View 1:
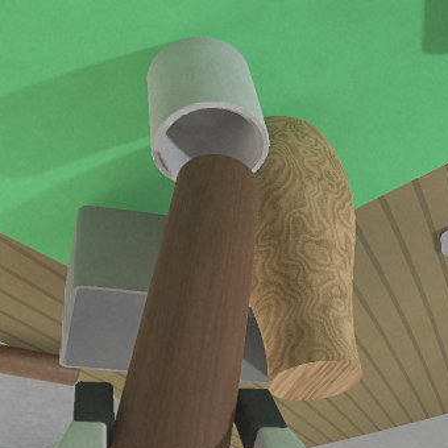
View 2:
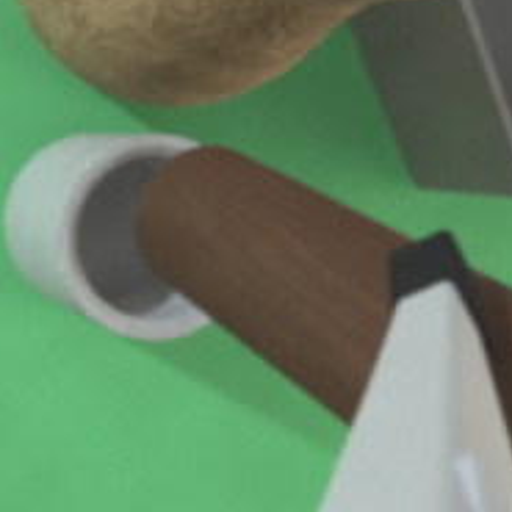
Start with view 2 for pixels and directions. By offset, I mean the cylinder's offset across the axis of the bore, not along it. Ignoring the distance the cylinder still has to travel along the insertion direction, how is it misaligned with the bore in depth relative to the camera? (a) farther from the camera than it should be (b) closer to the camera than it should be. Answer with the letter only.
a

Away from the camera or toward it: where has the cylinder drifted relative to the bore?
Away from it

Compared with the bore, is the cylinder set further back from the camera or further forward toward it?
Further back

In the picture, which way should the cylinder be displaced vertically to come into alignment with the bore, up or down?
Down

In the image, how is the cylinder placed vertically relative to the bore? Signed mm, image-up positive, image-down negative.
+7 mm

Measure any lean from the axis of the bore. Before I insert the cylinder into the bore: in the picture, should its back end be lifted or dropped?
Lifted

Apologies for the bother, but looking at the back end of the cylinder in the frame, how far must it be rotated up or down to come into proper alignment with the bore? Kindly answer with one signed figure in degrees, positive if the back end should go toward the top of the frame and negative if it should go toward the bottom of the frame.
+11°

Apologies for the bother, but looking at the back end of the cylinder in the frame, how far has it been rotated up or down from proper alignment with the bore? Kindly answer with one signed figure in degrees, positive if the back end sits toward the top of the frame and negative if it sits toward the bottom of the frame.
-11°

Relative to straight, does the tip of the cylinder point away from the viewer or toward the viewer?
toward

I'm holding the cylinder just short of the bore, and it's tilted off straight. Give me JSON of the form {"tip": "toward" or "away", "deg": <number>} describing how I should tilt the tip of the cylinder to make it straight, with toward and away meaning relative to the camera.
{"tip": "away", "deg": 7}

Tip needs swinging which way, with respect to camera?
Away from the camera.
